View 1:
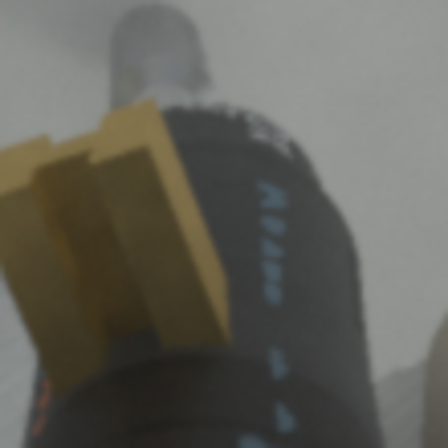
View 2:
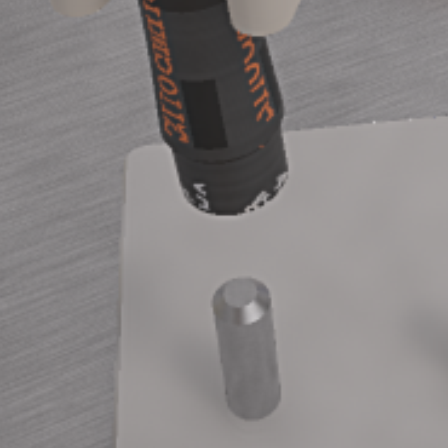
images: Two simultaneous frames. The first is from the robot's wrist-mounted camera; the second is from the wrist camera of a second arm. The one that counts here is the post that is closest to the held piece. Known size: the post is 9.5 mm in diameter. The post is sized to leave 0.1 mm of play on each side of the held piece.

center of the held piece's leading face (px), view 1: (203, 218)
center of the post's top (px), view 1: (165, 114)
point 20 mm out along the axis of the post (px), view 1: (174, 183)
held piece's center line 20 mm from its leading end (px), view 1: (203, 339)
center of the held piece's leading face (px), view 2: (234, 175)
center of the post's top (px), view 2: (240, 293)
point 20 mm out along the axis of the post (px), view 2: (229, 211)
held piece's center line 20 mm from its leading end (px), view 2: (213, 78)
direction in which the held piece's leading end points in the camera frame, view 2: [0.08, 0.79, 0.61]
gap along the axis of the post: 28 mm
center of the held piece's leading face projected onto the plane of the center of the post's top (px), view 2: (249, 294)
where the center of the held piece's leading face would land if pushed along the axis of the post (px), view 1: (183, 113)

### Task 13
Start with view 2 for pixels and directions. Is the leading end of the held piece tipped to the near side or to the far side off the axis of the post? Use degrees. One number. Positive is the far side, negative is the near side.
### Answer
-1

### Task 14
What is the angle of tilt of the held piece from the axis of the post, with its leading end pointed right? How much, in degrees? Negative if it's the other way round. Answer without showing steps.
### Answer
+3

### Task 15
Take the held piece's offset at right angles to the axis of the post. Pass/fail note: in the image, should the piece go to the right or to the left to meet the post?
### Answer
To the left

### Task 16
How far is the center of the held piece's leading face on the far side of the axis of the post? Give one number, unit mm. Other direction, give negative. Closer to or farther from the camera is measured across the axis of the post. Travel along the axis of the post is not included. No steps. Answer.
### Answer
-1
